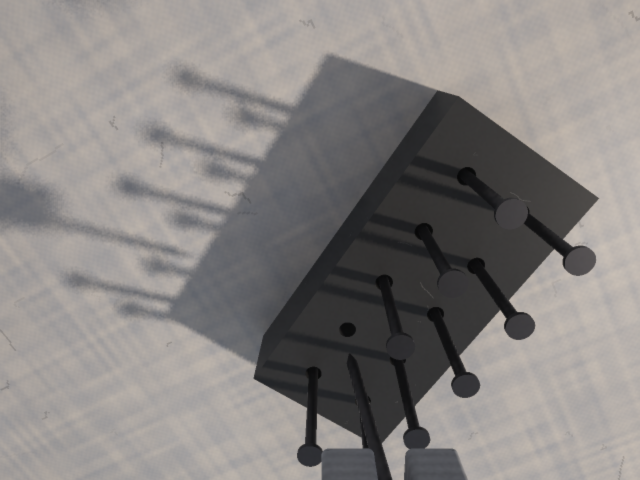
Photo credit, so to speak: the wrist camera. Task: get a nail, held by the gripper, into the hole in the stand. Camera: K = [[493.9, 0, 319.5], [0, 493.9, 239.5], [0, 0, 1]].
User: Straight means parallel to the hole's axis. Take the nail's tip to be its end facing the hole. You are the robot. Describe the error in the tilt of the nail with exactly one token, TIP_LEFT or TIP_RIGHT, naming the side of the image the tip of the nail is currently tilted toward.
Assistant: TIP_LEFT
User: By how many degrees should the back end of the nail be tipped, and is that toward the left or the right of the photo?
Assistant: 6°, toward the left.
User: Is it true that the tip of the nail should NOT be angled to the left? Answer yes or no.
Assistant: yes
